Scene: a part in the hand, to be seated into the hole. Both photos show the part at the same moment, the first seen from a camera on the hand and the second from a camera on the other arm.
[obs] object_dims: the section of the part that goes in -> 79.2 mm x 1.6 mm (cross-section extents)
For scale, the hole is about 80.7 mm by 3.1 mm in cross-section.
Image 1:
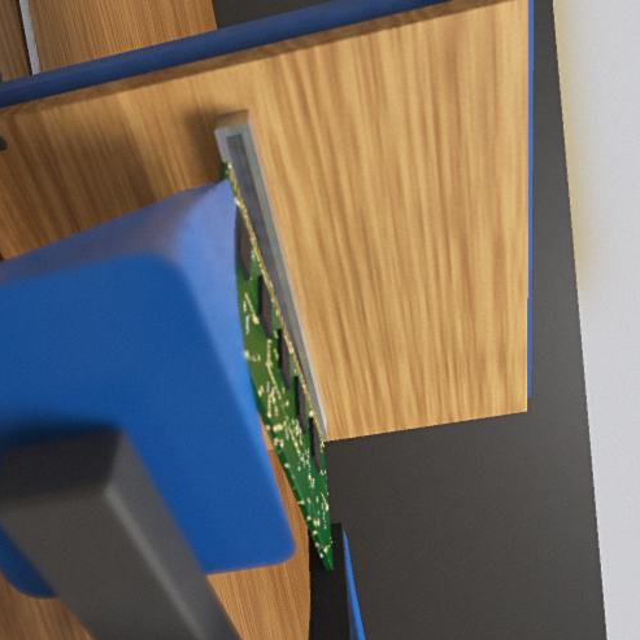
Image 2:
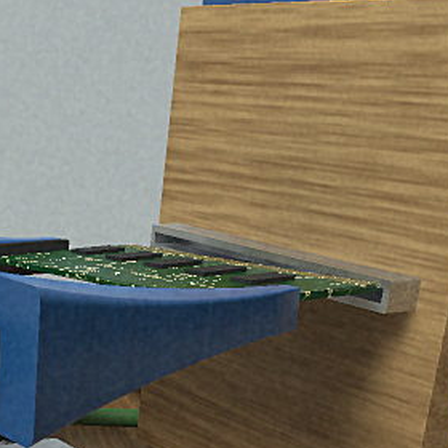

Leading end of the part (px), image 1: [280, 321]
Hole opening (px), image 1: [280, 310]
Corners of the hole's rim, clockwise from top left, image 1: [225, 139], [242, 135], [319, 434], [307, 436]
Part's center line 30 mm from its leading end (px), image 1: [283, 427]
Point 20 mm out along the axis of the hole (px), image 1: [280, 368]
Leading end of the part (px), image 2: [239, 264]
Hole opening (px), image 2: [254, 263]
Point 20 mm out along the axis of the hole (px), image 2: [176, 269]
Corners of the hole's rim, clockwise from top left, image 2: [156, 232], [382, 287], [379, 303], [155, 244]
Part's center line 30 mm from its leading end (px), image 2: [128, 276]
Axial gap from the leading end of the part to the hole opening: 4 mm
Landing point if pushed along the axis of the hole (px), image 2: [254, 263]
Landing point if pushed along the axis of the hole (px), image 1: [280, 310]

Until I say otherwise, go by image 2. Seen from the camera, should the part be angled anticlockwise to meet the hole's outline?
No

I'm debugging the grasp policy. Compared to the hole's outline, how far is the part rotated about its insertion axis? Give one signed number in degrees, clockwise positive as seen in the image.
-2.3°

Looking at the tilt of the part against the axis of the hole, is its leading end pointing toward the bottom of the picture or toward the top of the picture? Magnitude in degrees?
Up, 1.1°

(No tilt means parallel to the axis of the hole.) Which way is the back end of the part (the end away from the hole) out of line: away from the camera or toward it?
Toward it

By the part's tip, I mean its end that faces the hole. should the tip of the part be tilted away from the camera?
no
